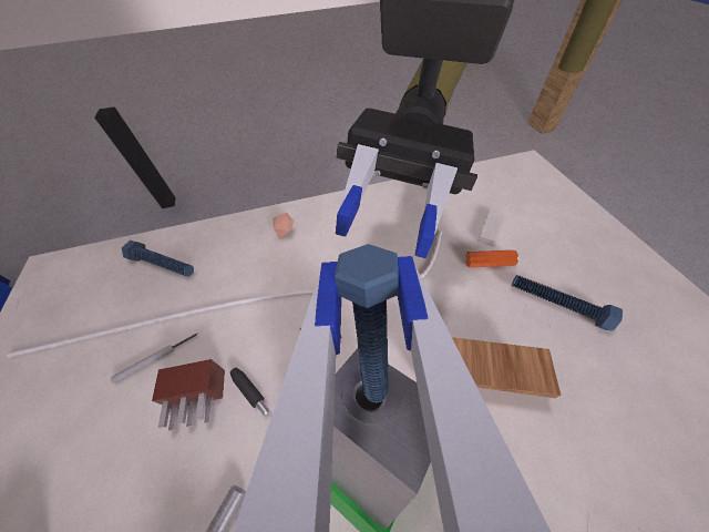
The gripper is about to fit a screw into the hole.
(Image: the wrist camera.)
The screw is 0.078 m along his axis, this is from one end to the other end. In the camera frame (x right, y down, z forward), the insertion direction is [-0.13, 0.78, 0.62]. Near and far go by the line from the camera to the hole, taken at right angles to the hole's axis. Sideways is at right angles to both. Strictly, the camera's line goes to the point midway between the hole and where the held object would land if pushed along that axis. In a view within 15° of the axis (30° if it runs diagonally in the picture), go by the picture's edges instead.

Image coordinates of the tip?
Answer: (375, 390)
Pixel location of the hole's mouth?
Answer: (369, 395)
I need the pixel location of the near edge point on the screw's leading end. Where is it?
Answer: (372, 402)
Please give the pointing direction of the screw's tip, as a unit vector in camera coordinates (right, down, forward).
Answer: [0.08, 0.77, 0.63]
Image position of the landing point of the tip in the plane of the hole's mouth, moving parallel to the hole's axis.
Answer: (374, 395)
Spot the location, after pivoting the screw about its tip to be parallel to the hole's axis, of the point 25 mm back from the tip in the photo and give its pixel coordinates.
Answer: (386, 360)
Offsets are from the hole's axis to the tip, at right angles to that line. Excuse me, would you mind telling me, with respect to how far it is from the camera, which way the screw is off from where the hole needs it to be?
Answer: Too far from the camera
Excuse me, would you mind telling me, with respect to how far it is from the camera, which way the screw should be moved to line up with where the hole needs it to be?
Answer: Nearer the camera
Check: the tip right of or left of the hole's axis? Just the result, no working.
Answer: right
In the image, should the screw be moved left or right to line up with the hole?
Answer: Left
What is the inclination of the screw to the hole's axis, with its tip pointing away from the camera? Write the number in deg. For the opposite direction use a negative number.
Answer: 5.2
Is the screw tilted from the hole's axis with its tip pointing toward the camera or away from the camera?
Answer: away
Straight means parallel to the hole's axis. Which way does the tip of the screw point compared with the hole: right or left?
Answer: Right
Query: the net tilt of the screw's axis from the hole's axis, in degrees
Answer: 12.5
